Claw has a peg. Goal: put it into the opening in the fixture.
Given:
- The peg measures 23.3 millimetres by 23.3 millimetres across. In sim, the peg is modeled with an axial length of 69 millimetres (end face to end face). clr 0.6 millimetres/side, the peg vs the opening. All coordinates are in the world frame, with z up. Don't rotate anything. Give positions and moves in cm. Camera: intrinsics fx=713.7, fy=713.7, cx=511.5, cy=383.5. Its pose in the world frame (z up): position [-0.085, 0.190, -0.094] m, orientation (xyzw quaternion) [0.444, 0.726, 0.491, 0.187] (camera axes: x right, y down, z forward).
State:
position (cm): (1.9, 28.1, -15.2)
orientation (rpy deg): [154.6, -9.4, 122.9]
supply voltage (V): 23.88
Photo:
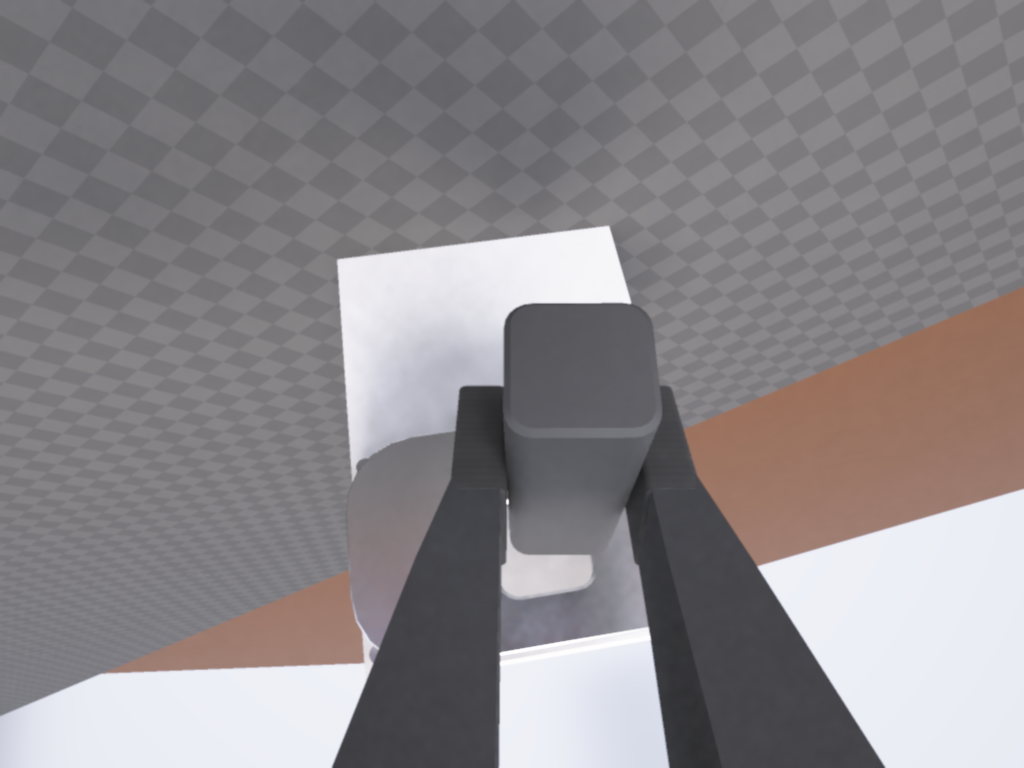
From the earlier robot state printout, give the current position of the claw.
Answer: (1.9, 28.1, -15.2)
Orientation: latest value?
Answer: [154.6, -9.4, 122.9]
